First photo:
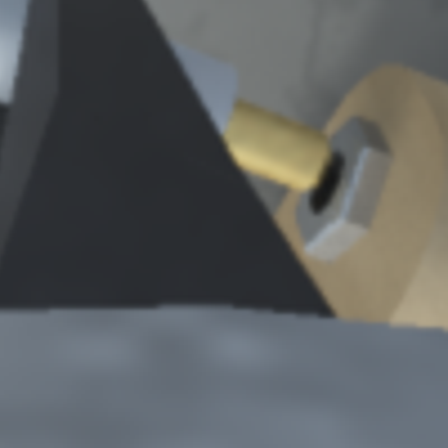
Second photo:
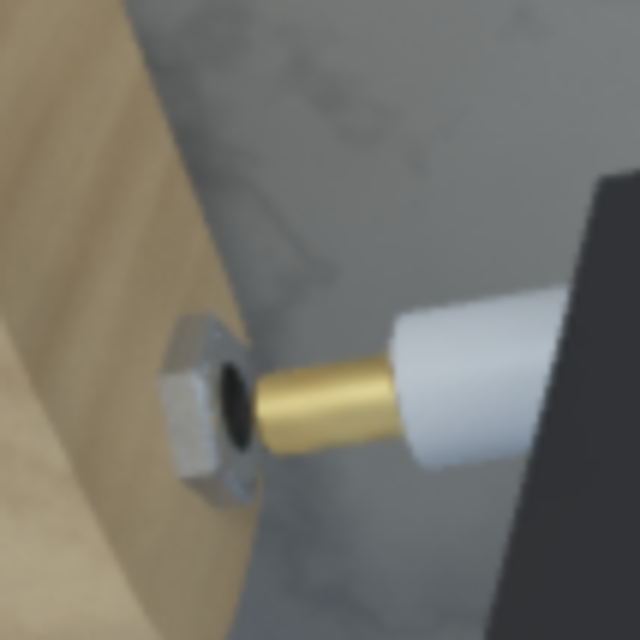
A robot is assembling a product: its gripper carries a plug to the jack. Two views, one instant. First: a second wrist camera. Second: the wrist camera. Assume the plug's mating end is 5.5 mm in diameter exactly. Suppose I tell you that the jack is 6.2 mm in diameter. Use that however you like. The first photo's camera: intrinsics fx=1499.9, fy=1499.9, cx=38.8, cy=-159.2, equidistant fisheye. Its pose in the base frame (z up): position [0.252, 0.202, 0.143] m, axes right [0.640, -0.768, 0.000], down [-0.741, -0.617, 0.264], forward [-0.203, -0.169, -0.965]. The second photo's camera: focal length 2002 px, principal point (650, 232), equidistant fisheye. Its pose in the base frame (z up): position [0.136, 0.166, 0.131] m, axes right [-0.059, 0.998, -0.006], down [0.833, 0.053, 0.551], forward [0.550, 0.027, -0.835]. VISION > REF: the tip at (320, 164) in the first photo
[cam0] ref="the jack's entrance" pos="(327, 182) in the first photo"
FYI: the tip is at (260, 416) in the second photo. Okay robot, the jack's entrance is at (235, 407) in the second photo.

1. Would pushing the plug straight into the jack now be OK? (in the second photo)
No. Move the plug 0.9 mm toward the top of the picture and 0.9 mm nearer to the camera. Then slide it straight in.
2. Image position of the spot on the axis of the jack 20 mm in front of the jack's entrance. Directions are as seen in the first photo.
(123, 102)
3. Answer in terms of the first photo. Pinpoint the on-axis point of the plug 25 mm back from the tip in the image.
(61, 61)
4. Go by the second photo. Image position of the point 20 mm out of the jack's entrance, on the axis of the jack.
(524, 359)
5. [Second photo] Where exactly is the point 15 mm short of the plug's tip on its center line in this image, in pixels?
(474, 381)
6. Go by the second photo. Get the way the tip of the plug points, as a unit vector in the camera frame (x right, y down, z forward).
[-0.98, 0.17, 0.12]
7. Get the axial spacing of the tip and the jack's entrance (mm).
1.3 mm
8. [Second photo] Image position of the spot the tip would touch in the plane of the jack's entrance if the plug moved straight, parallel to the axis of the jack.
(242, 419)
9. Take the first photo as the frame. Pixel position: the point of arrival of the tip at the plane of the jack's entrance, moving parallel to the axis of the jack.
(333, 169)
